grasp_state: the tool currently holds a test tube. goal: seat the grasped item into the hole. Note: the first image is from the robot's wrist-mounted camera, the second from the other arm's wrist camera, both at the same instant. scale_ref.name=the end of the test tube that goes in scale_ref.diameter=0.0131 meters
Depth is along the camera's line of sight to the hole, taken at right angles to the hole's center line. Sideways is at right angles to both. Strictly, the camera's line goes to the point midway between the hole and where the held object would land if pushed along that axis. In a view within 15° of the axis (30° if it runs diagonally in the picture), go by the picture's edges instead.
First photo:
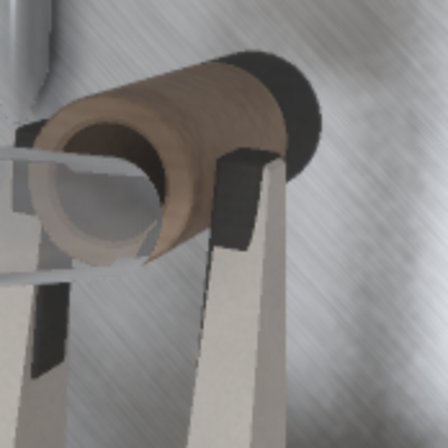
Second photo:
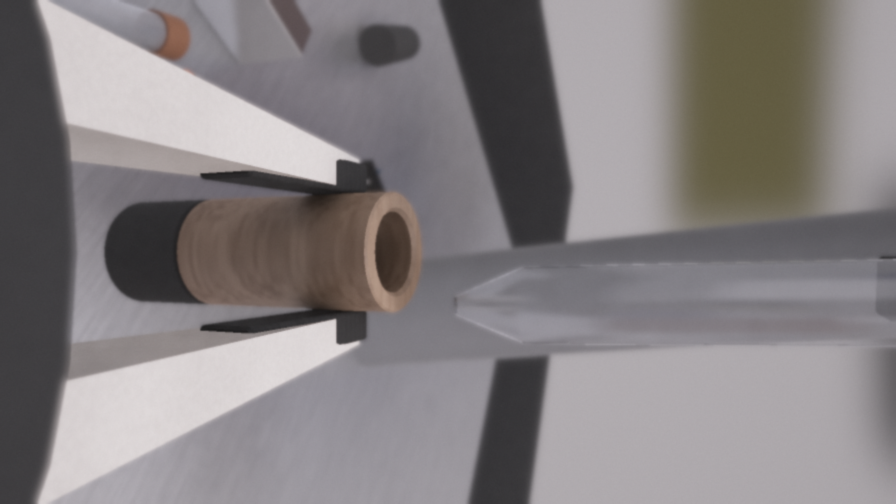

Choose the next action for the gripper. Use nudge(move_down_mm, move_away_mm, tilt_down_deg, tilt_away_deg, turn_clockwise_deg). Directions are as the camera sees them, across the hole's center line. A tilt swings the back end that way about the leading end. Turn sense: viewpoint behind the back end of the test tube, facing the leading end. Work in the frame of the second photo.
nudge(-9.3, 0.3, 2, -10, 0)
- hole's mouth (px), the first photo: (107,183)
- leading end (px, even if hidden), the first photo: (143,218)
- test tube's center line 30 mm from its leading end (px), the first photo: (35,216)
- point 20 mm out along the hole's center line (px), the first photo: (41,211)
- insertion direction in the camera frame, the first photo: [0.38, -0.15, 0.91]
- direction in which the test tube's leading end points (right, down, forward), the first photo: [0.38, 0.03, 0.92]
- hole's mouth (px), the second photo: (397,252)
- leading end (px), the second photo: (455,305)
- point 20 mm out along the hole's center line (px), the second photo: (502,252)
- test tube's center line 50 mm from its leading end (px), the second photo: (769,303)
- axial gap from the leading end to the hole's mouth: 12 mm
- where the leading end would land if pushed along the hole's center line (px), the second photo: (395,303)
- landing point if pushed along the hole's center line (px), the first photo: (178,200)
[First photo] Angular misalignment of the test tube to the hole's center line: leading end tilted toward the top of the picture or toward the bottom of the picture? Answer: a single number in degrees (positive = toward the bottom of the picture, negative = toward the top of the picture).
9.5
